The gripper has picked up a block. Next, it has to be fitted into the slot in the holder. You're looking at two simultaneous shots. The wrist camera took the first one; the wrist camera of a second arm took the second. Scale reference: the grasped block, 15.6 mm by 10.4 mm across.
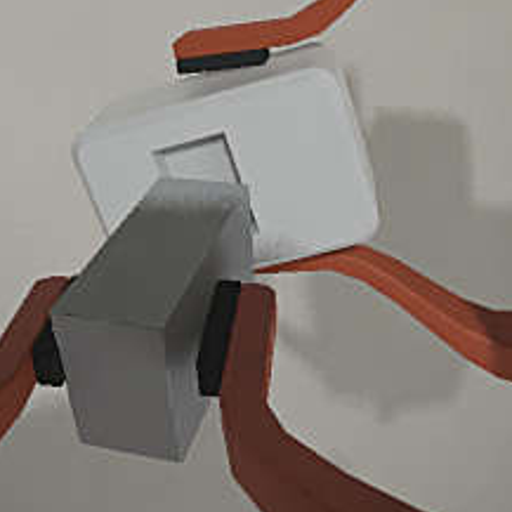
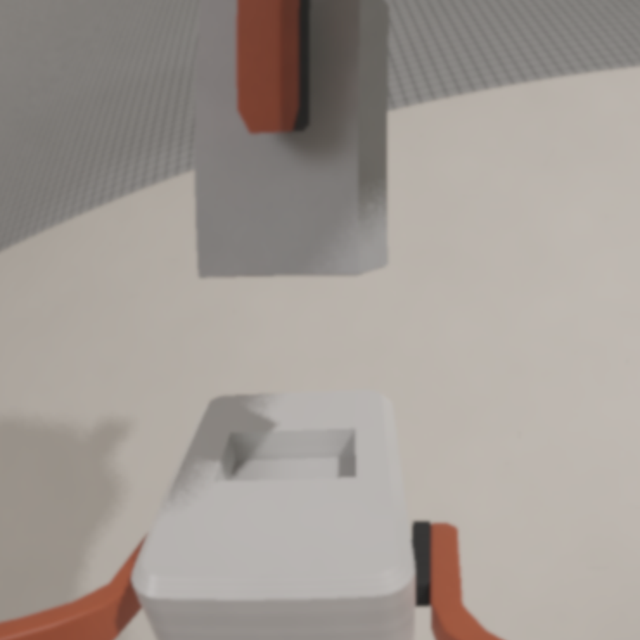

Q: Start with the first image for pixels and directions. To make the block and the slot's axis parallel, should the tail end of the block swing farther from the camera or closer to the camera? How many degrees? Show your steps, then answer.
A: Tip at (209, 241)
20 mm back along its center line: (145, 344)
If it were straight, that would be at (179, 339)
The difference has a component of 16.4 px farther from the camera
At about 8.39 px/mm, that's 16.4 / 8.39 = 2.0 mm
Its tail end leans asin(2.0 / 20) = 6° that way, so its tip points closer to the camera
Final answer: closer, 6 deg

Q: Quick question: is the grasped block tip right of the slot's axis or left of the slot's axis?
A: right

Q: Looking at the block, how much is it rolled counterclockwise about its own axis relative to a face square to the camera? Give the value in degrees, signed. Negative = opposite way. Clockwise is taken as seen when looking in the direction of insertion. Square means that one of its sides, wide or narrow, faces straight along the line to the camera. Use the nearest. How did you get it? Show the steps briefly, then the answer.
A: Across its tip, its midline runs from (166, 236) to (252, 245)
Square to the camera, that would run from (170, 217) to (247, 264)
So it's rolled about 31° counterclockwise
Final answer: 31

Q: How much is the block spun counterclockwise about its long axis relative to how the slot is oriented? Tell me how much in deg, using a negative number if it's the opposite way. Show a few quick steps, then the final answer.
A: Across its tip, its midline runs from (166, 236) to (252, 245)
Matched to the slot, that would run from (169, 247) to (250, 234)
So it's rolled about 16° clockwise
Final answer: -16

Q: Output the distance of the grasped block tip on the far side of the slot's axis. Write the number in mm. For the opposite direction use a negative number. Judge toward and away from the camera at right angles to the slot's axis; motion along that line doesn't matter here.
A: -5.7
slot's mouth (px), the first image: (206, 193)
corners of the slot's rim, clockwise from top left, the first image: (151, 151), (224, 131), (260, 232), (189, 249)
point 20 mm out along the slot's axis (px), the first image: (182, 260)
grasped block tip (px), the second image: (295, 271)
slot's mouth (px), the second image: (288, 453)
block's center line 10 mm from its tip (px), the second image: (294, 166)
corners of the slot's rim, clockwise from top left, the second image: (230, 432), (355, 428), (356, 477), (213, 481)
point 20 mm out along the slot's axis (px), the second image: (272, 291)
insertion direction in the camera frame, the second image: [-0.02, 0.90, 0.43]
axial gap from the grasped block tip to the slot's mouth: 23.4 mm
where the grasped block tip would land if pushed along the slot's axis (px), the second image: (312, 477)
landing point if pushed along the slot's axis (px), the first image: (232, 163)
